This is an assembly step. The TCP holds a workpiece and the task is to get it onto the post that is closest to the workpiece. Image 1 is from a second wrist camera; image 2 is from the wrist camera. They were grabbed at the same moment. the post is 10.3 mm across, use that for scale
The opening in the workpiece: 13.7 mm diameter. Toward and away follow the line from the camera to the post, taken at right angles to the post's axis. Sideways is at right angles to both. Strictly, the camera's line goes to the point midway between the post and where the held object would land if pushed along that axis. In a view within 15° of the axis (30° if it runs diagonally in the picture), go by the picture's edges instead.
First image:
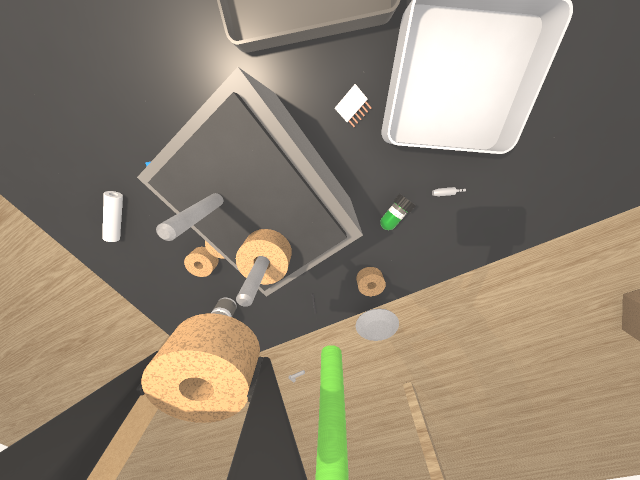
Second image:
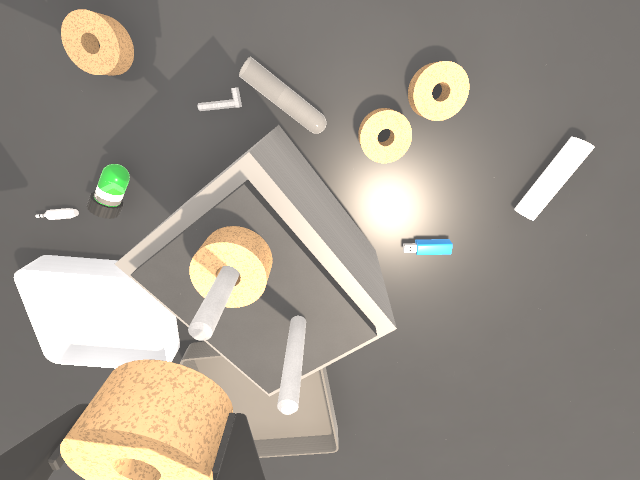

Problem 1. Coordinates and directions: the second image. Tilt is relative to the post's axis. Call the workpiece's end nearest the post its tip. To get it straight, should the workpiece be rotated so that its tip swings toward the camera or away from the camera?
Away from the camera

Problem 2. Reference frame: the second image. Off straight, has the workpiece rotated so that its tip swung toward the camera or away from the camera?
Toward the camera

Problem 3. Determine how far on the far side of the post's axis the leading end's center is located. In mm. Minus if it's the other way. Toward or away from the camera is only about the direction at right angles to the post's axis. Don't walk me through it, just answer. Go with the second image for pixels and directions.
-1.3

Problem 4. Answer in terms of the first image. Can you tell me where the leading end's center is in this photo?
[217, 347]

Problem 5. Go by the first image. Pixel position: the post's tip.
[243, 302]

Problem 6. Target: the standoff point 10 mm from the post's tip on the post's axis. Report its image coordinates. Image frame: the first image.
[237, 314]

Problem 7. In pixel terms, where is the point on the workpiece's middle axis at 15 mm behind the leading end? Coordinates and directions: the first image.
[203, 376]

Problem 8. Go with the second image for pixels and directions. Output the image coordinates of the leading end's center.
[171, 400]

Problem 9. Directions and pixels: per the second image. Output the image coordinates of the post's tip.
[198, 334]

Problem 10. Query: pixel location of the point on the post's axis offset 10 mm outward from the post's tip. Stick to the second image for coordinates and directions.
[189, 352]

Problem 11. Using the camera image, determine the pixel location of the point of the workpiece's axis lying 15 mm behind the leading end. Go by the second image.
[147, 448]

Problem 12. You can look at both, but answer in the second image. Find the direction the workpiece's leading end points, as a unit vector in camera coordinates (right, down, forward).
[0.08, -0.52, 0.85]

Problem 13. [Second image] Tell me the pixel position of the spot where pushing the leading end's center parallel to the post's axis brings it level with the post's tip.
[204, 334]

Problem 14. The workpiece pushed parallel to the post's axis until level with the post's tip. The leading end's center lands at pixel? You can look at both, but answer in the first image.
[239, 302]

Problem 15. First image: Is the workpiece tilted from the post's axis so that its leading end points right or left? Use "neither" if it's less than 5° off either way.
neither
